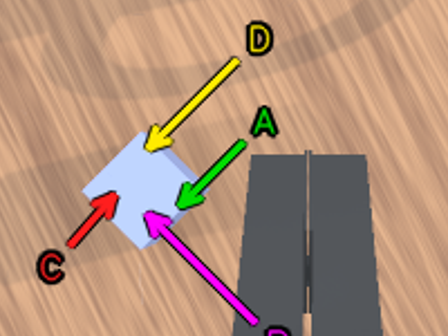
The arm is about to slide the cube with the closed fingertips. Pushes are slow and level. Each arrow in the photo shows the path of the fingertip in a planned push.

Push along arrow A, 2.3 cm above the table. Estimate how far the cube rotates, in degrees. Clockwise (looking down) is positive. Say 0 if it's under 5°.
52
